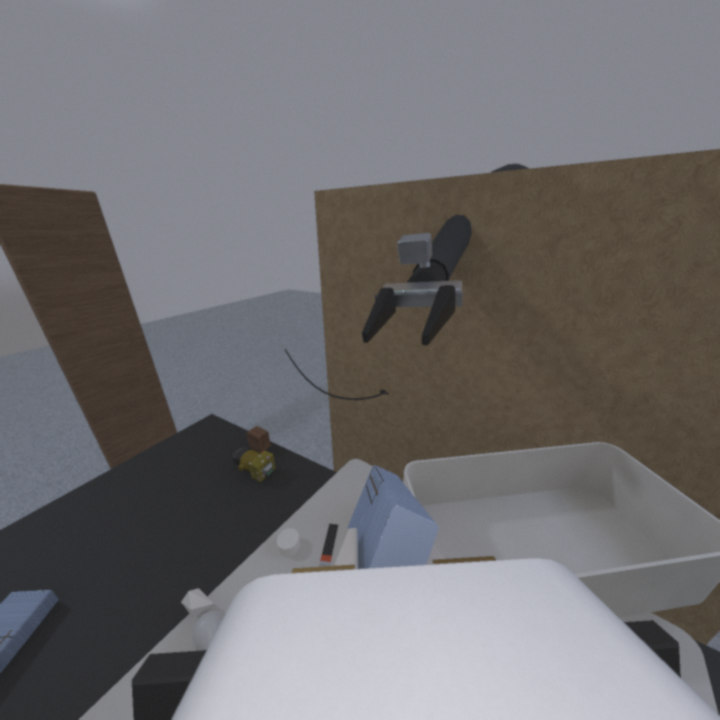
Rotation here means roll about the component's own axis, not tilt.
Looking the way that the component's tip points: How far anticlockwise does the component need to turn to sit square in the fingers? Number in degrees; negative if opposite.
27

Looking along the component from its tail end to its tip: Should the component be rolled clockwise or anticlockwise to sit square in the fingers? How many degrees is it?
anticlockwise, 27°

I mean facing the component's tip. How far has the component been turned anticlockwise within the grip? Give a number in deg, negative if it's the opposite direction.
27
